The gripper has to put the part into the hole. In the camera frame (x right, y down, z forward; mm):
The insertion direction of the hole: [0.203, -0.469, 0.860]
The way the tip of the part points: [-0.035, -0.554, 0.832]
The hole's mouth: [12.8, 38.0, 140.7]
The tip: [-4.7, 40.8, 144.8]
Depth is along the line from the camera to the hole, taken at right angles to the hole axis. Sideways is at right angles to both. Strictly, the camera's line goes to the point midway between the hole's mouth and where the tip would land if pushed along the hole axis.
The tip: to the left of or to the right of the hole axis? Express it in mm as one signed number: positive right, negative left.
-17
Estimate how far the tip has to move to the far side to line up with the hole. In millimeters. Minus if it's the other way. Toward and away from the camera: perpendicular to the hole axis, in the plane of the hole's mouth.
-7
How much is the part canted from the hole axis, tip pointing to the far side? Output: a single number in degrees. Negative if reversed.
-3
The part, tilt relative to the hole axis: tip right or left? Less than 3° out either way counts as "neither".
Left
